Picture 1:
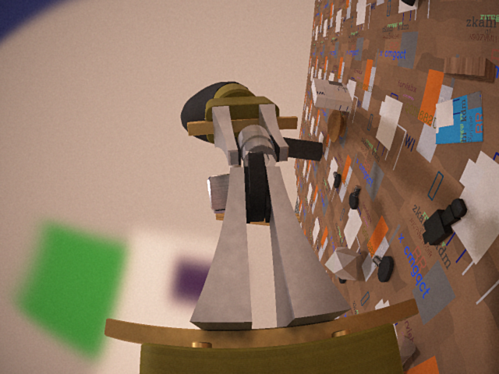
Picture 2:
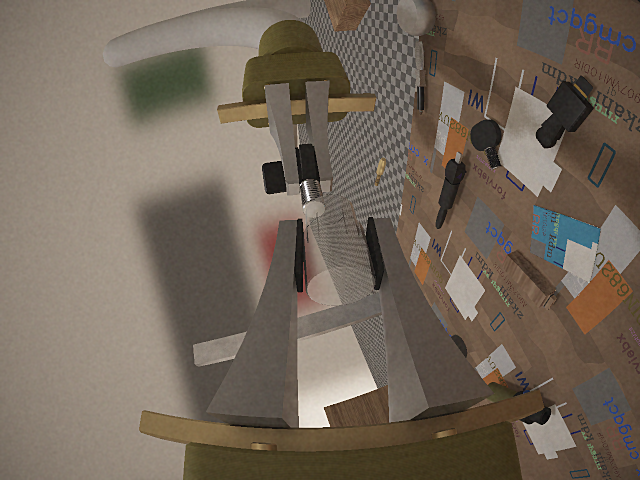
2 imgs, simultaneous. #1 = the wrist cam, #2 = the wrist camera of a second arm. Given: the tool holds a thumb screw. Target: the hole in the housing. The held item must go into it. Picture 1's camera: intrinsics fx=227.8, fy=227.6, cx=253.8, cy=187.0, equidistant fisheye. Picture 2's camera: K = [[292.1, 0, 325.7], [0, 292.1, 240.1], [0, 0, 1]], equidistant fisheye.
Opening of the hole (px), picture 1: (260, 160)
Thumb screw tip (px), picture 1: (252, 159)
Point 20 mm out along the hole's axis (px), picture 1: (266, 178)
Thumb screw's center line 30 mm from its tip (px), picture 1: (256, 192)
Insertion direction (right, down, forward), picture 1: [-0.12, -0.54, 0.84]
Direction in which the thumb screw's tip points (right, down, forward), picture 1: [-0.06, -0.55, 0.84]
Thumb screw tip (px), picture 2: (314, 209)
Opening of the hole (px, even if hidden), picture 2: (329, 213)
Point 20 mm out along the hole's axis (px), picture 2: (324, 183)
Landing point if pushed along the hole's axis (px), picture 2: (315, 223)
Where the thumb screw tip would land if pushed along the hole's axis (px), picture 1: (250, 153)

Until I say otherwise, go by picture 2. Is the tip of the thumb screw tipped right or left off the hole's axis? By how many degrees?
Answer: Right, 3 degrees

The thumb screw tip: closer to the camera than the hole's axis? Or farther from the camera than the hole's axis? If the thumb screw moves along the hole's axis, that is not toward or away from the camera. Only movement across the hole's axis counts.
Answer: Farther

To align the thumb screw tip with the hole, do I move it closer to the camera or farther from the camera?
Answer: Closer

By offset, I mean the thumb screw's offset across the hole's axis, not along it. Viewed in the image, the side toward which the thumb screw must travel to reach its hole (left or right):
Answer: Right
